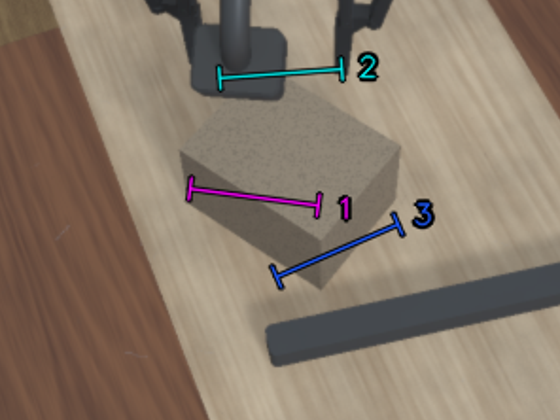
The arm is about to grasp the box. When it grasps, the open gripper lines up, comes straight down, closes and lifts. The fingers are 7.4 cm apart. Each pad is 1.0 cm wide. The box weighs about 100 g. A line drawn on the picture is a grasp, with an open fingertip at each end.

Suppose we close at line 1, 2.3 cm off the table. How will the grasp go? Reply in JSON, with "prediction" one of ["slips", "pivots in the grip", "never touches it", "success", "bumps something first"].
{"prediction": "bumps something first"}
